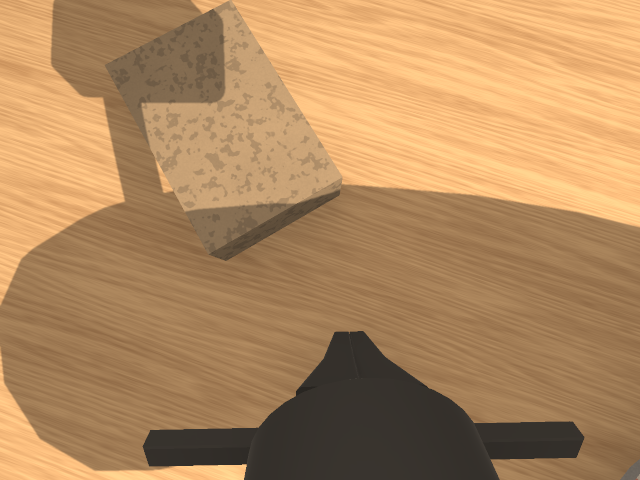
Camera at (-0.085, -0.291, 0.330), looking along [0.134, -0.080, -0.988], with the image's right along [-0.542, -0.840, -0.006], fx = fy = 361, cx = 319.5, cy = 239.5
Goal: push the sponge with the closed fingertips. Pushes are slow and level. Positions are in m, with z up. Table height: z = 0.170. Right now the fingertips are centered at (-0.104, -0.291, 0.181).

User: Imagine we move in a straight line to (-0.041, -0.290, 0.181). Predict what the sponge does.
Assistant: It slides along with almost no turn.

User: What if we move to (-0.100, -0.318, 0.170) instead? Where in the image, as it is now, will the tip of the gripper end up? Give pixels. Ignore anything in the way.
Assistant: (392, 294)

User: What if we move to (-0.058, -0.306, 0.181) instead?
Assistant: (316, 223)

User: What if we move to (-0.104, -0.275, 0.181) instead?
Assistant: (315, 361)

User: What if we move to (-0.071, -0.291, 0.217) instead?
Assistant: (296, 261)

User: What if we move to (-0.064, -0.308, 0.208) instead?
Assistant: (329, 219)
